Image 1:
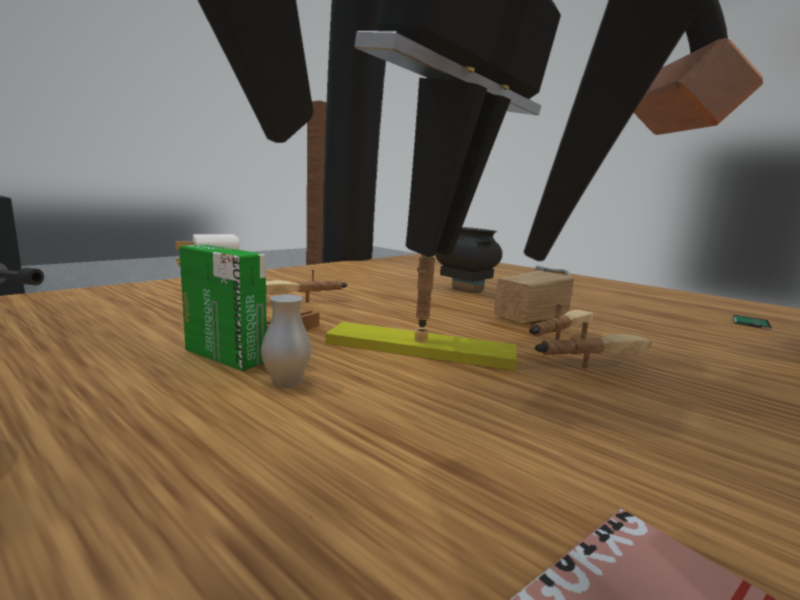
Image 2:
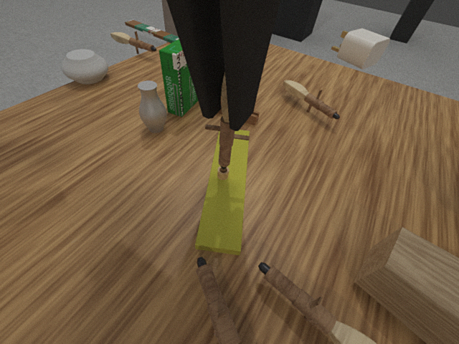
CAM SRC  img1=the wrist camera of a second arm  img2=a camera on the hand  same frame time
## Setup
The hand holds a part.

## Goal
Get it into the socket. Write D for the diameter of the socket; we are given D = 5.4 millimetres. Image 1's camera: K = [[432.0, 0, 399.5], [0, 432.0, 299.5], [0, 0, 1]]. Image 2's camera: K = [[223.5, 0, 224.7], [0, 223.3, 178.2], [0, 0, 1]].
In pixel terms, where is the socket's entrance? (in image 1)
[421, 330]
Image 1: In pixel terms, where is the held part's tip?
[422, 326]
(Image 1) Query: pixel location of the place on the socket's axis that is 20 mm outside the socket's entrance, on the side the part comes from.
[424, 296]
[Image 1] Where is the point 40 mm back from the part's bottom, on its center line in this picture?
[427, 258]
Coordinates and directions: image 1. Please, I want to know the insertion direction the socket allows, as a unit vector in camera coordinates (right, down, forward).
[-0.06, 0.97, 0.23]
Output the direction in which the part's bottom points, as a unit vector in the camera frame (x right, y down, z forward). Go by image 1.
[-0.06, 0.97, 0.23]
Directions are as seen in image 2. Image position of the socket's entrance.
[223, 169]
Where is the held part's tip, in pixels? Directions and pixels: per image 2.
[223, 167]
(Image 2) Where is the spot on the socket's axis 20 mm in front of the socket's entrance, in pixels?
[225, 148]
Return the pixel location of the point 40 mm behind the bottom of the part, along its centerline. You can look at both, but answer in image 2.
[228, 120]
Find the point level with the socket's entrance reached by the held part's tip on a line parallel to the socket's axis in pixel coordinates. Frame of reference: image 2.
[223, 169]
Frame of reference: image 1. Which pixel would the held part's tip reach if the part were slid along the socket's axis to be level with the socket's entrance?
[421, 330]
